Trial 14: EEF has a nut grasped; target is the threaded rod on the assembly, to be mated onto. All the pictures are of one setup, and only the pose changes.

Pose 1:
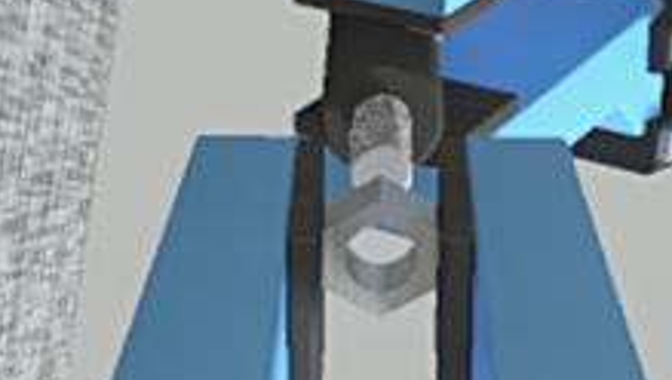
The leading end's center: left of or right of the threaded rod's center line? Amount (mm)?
0.0 mm

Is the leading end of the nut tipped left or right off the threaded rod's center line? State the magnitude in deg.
0 degrees
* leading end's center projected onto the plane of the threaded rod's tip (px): (381, 175)
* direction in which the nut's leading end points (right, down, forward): [-0.01, -0.21, 0.98]

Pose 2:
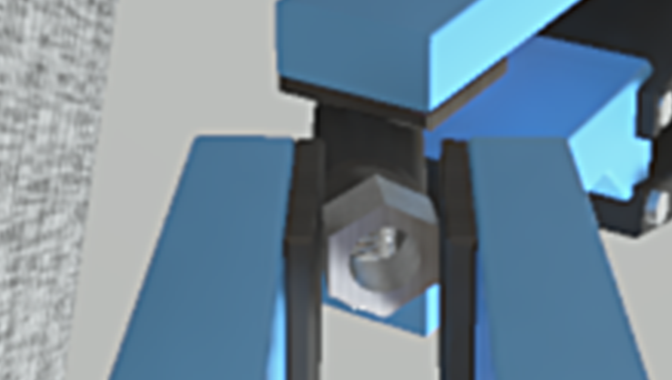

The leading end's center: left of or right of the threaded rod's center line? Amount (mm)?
right, 0.9 mm

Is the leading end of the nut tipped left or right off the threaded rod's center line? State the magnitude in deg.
left, 11 degrees
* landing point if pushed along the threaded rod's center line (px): (375, 181)
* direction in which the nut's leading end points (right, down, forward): [-0.19, -0.27, 0.94]

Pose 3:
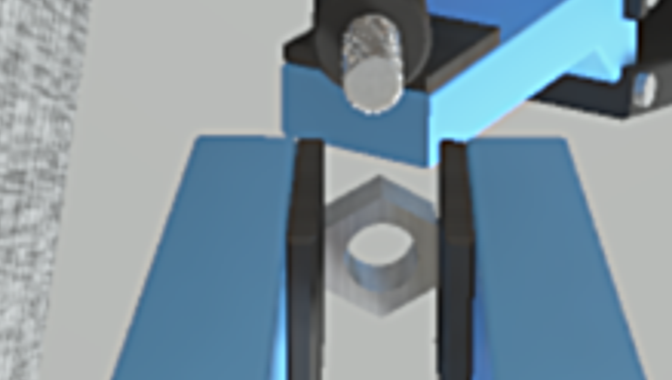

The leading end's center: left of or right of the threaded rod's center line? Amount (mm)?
0.0 mm

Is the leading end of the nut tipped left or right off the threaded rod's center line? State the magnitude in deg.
left, 2 degrees
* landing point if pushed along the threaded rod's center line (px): (375, 145)
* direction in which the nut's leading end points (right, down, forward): [-0.07, -0.17, 0.98]

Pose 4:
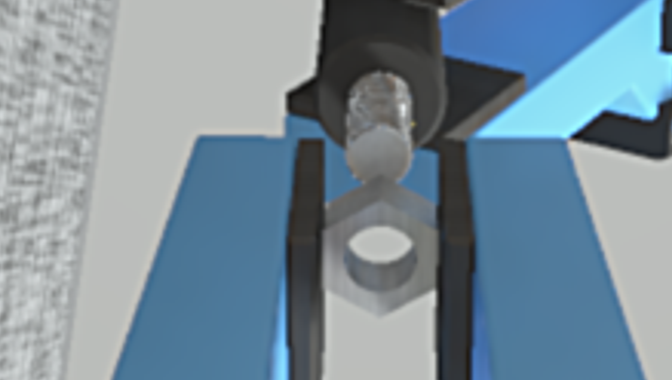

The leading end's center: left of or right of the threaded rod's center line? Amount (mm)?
right, 0.2 mm

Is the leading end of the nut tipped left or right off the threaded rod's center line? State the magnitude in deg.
0 degrees
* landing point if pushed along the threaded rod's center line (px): (380, 229)
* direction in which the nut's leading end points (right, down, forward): [-0.01, -0.22, 0.97]

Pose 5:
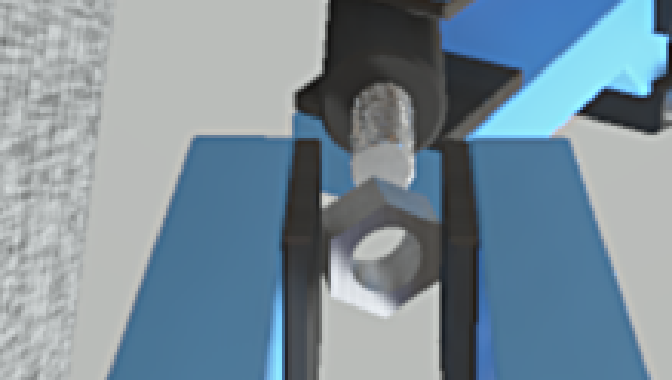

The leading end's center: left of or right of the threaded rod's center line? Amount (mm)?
left, 0.9 mm

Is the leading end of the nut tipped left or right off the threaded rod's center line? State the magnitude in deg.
left, 15 degrees
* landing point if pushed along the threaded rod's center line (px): (372, 181)
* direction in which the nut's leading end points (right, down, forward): [-0.26, -0.27, 0.93]

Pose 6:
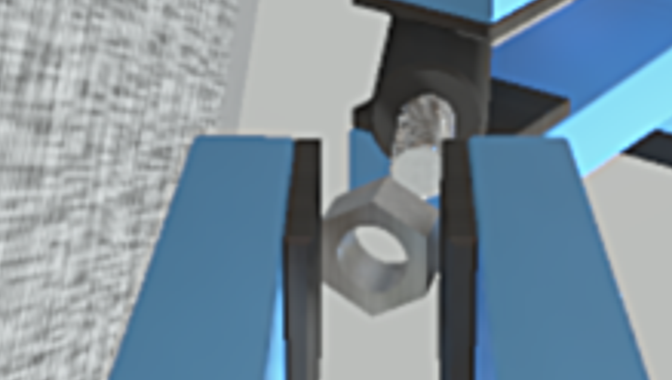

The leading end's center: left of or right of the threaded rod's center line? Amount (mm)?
left, 1.9 mm

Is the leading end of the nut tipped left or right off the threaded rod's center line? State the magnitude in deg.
right, 11 degrees
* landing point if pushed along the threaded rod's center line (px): (405, 137)
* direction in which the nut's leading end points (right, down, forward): [0.26, -0.23, 0.94]

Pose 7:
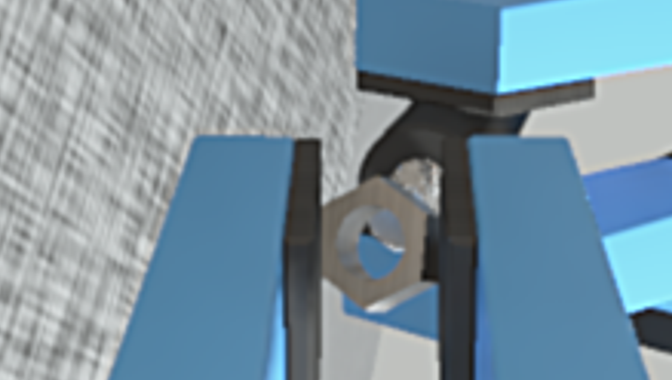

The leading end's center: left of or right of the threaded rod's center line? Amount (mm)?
left, 0.1 mm

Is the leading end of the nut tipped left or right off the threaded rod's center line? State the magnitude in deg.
right, 11 degrees
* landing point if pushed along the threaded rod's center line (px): (398, 235)
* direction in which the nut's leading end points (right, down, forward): [0.33, 0.32, 0.89]

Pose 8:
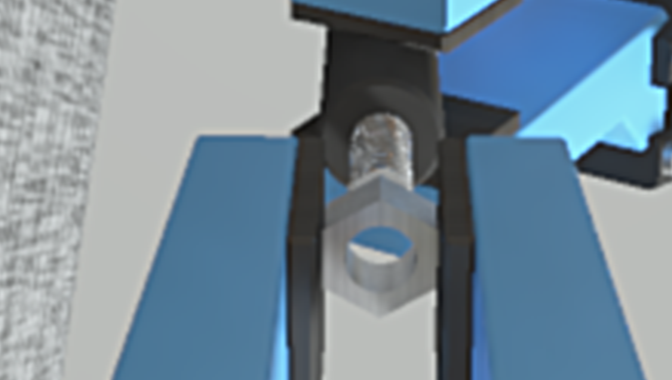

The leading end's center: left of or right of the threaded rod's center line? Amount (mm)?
0.0 mm

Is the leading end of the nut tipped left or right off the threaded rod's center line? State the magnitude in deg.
0 degrees
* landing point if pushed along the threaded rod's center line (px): (380, 197)
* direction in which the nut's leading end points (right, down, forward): [-0.01, -0.21, 0.98]
